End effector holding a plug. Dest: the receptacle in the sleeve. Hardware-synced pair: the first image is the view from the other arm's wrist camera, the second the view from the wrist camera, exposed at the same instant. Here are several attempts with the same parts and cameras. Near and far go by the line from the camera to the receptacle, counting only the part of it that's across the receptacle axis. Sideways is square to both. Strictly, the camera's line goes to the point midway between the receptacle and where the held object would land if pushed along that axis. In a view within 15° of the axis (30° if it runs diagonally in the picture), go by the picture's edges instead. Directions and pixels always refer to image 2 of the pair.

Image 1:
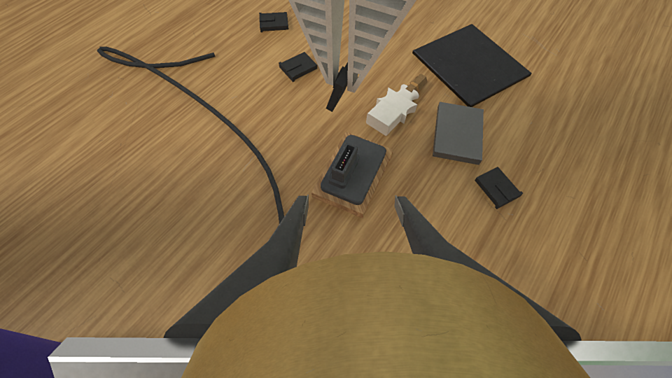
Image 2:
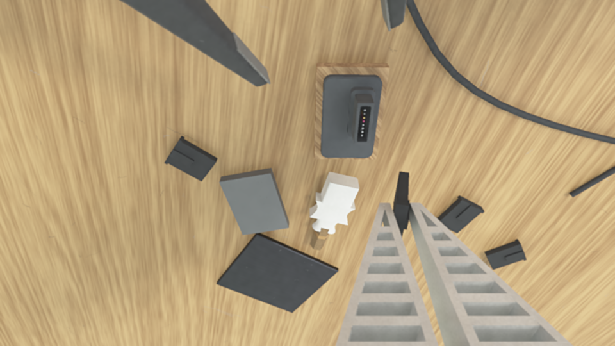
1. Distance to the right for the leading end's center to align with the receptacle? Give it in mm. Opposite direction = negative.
-8

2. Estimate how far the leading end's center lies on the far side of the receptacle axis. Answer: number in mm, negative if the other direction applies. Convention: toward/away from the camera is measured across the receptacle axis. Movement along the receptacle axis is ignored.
24
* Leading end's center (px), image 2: [401, 188]

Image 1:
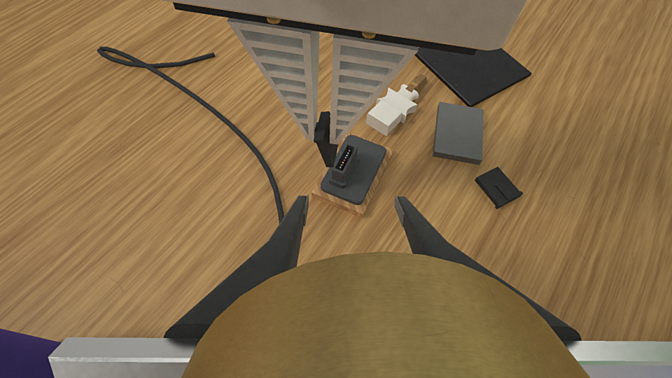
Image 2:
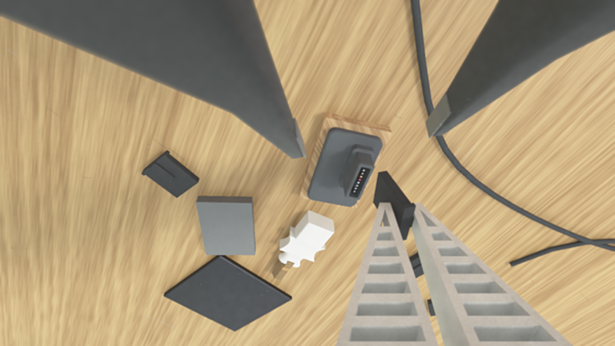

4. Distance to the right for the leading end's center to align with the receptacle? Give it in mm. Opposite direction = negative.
-9

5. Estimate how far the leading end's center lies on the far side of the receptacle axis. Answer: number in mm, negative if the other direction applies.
-6
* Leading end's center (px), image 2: [379, 186]

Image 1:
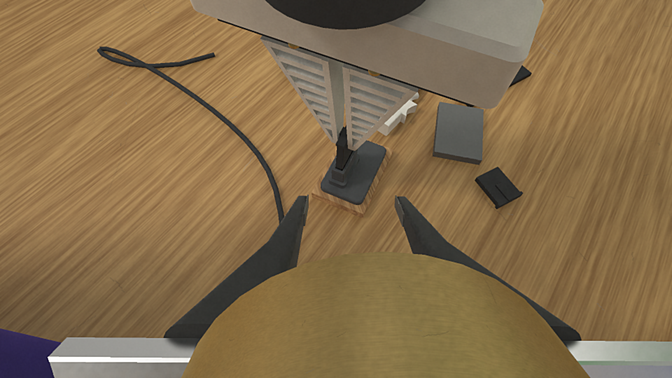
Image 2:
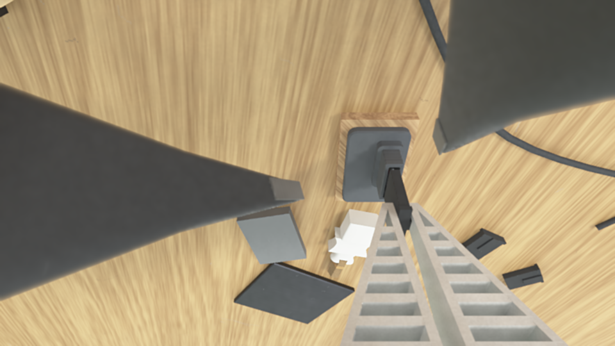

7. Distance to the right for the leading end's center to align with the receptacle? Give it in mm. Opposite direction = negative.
0

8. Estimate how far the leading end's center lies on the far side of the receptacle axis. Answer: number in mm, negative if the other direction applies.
0
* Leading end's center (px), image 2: [391, 184]

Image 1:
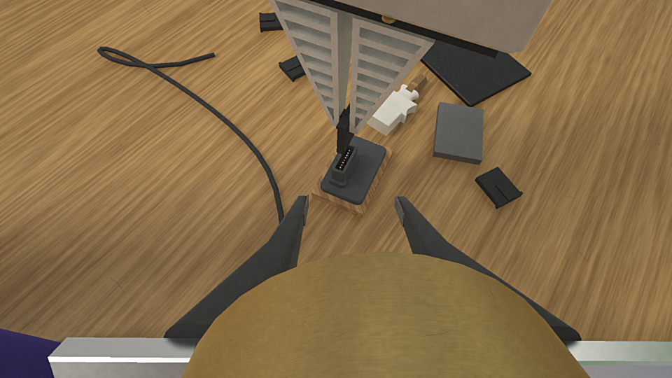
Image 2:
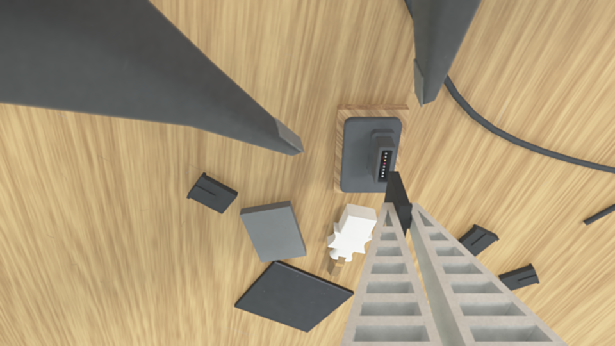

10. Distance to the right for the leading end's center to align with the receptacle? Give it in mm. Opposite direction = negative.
0

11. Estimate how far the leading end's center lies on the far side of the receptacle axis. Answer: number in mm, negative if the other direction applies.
0
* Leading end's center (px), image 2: [390, 187]

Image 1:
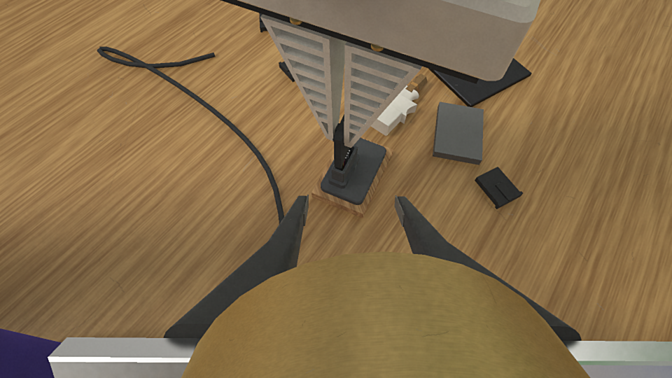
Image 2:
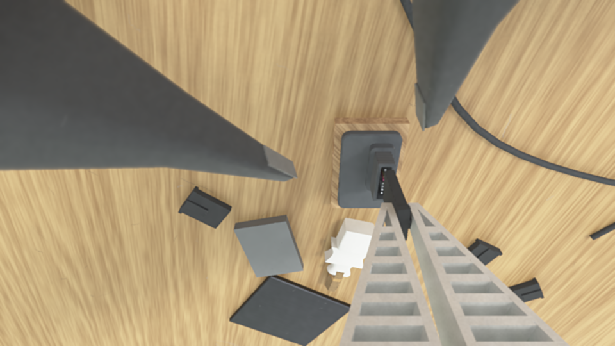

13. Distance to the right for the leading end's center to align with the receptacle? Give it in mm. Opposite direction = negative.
-2

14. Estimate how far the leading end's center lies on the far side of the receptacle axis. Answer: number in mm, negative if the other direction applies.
-3
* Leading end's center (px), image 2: [388, 185]
